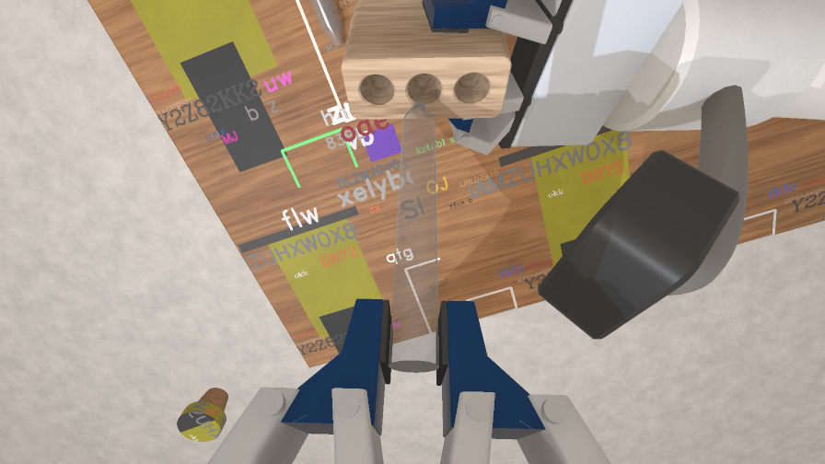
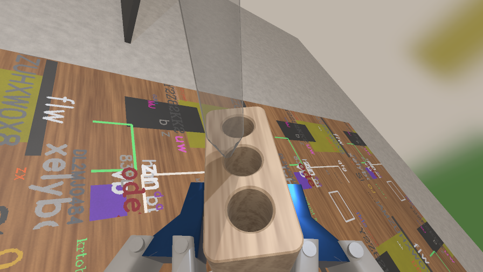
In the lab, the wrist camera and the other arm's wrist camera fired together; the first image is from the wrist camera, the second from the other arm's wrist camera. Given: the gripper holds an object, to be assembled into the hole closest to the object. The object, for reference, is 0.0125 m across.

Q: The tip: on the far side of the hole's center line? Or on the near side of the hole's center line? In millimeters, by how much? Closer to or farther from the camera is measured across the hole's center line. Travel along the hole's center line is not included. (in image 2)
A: 1.9 mm to the far side
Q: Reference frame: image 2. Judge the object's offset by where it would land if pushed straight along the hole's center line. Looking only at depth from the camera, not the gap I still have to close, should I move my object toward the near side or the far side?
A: Toward the near side.
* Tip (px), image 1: (419, 104)
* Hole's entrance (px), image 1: (424, 90)
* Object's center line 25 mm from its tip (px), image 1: (418, 147)
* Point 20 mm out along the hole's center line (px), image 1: (424, 124)
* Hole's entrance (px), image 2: (242, 159)
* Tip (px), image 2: (227, 154)
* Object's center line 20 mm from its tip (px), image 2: (222, 110)
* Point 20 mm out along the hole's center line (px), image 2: (241, 115)
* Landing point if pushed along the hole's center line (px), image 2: (227, 156)
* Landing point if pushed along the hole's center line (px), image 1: (419, 102)
